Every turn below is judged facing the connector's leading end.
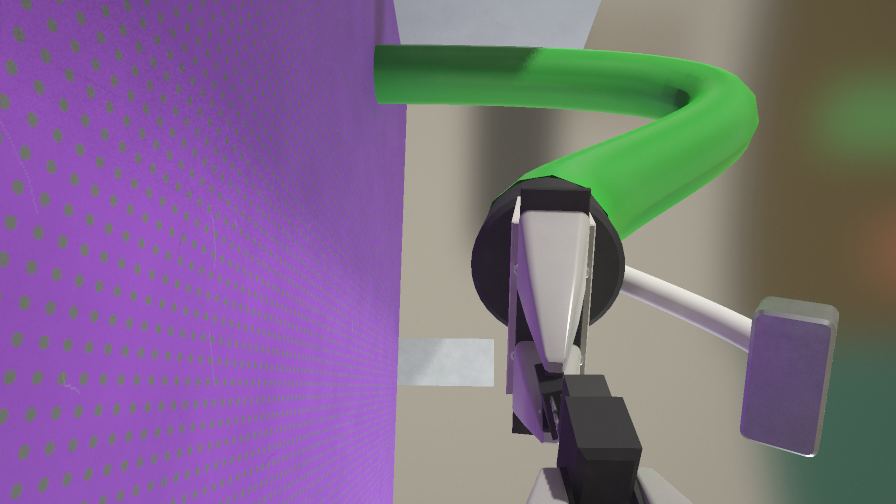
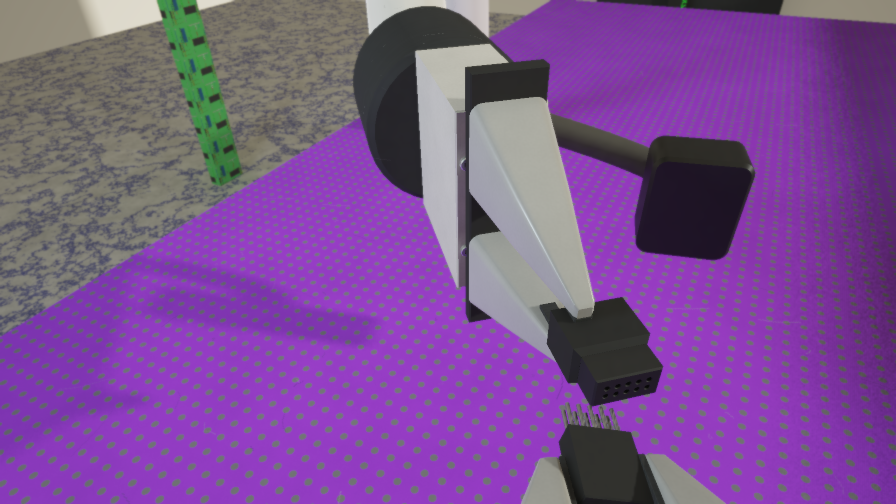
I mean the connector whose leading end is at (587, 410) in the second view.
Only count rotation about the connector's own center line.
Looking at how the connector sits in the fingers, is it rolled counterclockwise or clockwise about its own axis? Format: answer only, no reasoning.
counterclockwise
